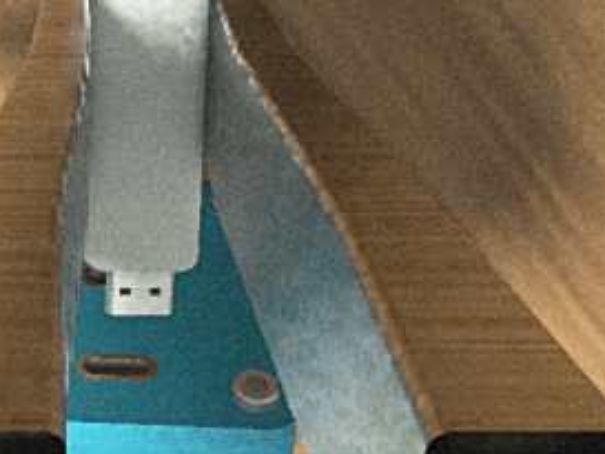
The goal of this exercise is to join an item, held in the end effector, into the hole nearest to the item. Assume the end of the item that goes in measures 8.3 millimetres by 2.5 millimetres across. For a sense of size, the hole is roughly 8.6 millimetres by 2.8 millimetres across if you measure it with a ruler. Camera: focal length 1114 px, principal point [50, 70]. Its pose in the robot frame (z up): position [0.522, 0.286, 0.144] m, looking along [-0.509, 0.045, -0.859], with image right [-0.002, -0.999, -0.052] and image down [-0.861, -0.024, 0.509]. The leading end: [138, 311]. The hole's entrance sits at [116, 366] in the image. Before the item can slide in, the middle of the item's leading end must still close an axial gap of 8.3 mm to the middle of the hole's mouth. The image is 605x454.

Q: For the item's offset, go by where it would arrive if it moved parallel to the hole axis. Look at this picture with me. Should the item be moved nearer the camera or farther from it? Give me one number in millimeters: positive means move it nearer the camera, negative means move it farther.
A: +1.4 mm
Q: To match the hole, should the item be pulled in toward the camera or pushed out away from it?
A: Pulled in
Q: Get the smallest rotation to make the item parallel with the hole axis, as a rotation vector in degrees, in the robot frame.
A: [0, -15, 0]
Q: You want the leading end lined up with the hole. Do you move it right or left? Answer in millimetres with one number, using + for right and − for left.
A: -2.4
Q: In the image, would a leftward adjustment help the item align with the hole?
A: Yes
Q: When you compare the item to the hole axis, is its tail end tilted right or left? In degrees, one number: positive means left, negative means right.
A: 1
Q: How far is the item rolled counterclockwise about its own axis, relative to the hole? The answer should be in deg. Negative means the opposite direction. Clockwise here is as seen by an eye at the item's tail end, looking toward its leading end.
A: 3
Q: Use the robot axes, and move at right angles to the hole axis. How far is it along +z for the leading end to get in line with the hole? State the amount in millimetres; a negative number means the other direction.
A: 1.3
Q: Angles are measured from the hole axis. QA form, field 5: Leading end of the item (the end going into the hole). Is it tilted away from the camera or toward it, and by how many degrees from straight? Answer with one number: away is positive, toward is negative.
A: -15°
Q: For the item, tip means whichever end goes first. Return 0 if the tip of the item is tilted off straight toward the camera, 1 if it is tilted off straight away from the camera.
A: 0
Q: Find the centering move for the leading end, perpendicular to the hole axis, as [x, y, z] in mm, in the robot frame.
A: [0.0, 2.5, 1.3]
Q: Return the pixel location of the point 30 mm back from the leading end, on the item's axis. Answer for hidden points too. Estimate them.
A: [145, 80]
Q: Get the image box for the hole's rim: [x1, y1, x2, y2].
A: [83, 358, 150, 375]
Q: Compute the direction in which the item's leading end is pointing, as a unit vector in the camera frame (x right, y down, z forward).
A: [0.00, 0.96, 0.28]
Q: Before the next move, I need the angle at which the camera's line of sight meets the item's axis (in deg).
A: 62°
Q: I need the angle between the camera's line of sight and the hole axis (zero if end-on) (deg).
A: 45°
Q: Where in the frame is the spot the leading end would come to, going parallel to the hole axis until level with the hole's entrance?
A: [136, 360]
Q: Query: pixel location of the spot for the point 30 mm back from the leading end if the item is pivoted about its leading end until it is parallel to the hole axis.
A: [149, 107]
